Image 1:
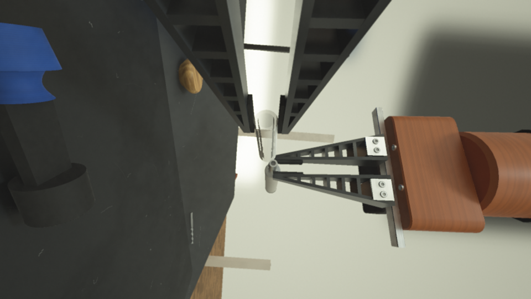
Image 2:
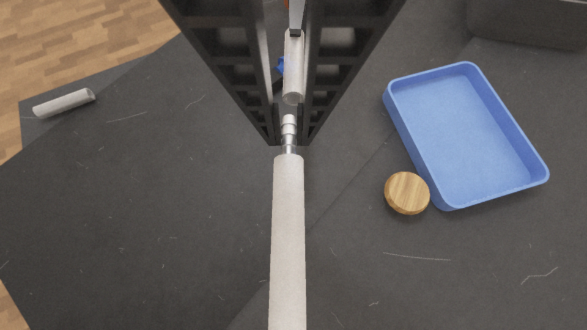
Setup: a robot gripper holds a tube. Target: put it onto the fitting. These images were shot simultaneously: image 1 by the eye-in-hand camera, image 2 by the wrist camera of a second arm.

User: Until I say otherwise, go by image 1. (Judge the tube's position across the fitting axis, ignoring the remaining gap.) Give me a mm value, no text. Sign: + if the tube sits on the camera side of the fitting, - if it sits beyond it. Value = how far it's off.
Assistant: -2.4
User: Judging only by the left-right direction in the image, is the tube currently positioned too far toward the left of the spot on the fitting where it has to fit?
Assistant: Yes
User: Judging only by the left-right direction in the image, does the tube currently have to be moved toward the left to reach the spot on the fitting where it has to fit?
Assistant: No
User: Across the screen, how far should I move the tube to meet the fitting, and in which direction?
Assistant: 5.1 mm to the right
